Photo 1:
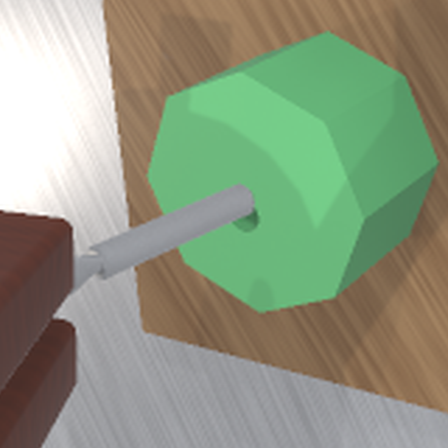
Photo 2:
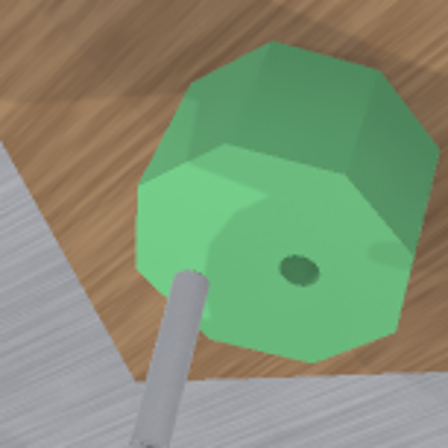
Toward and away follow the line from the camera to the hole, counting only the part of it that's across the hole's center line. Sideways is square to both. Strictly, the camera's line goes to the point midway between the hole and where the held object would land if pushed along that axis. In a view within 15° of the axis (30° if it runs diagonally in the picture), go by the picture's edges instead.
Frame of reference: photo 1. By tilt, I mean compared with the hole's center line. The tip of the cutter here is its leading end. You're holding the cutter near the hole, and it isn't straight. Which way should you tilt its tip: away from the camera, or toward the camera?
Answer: away
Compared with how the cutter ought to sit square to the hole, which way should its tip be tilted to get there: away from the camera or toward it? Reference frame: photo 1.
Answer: Away from the camera
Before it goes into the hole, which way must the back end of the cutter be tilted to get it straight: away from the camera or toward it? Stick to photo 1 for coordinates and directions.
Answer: The back end must be tilted 10° toward the camera.
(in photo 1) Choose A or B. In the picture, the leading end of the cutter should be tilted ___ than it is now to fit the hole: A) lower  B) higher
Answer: B
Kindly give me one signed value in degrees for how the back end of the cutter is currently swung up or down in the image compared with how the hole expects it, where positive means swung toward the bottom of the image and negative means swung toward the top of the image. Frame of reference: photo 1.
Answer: -7°
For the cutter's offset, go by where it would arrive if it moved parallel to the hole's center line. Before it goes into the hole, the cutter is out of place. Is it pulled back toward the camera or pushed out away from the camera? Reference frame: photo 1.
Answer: Pulled back
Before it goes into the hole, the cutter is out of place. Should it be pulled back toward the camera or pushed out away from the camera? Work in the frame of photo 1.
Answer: Pushed out
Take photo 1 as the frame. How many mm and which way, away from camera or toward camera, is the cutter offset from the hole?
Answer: 12 mm toward the camera.
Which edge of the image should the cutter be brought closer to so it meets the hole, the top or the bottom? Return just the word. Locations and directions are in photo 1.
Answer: bottom
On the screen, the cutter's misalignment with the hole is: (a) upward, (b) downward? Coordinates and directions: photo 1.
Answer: (a) upward
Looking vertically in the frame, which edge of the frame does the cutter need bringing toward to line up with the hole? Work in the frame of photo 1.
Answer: The bottom edge
